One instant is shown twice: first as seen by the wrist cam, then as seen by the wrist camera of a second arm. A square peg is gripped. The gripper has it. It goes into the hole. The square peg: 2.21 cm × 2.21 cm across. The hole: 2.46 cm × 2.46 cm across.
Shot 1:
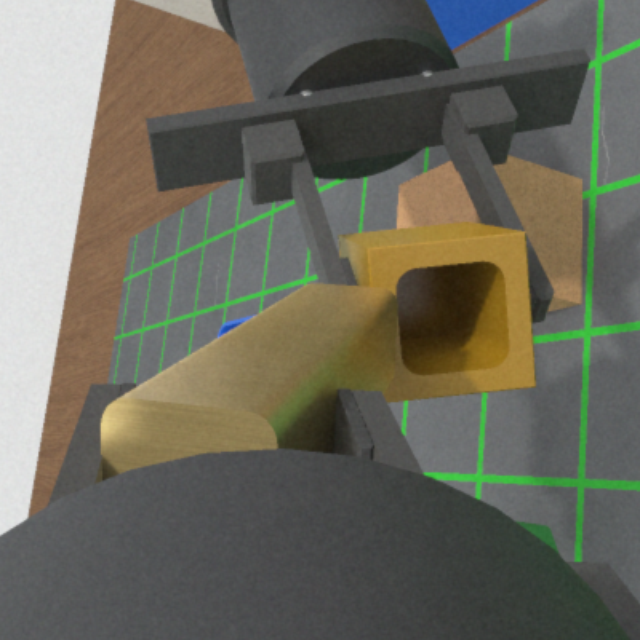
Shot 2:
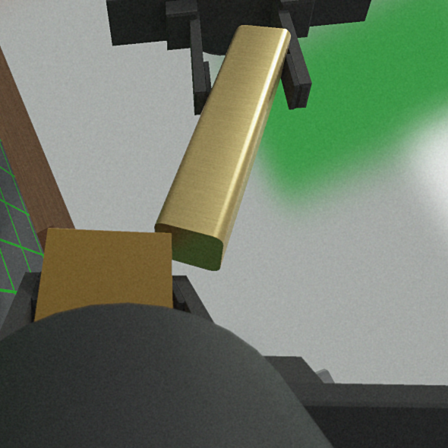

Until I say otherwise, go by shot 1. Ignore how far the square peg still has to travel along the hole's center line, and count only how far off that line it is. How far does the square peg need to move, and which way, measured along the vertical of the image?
2.8 mm toward the top

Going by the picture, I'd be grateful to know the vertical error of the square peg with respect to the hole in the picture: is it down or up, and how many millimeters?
Down, 2.8 mm

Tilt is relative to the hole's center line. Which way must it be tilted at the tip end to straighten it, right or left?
left

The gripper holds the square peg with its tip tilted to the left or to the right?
The tip is tilted to the right.

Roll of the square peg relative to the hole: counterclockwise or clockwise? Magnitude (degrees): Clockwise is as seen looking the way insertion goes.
clockwise, 8°

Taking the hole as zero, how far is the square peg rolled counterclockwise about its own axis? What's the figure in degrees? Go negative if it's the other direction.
-8

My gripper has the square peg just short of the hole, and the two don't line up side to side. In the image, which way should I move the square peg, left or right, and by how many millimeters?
Right, 24.9 mm

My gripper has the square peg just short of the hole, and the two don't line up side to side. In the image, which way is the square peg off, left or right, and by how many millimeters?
Left, 24.9 mm

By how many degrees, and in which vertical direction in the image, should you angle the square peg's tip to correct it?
2° down

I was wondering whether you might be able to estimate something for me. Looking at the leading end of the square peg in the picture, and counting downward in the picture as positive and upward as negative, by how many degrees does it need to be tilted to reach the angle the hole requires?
+2°
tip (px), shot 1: (345, 334)
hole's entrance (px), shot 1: (452, 318)
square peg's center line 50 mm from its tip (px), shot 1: (291, 389)
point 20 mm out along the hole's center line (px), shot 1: (478, 333)
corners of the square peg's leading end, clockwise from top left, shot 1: (298, 281), (398, 288), (393, 388), (294, 378)
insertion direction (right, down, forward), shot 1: [-0.02, -0.11, 0.99]
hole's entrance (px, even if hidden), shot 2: (109, 257)
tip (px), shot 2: (187, 248)
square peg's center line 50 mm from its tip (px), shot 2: (227, 138)
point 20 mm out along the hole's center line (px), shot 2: (113, 205)
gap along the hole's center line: 5.0 mm
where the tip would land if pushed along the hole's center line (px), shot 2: (188, 261)
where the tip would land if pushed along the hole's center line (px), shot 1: (342, 331)
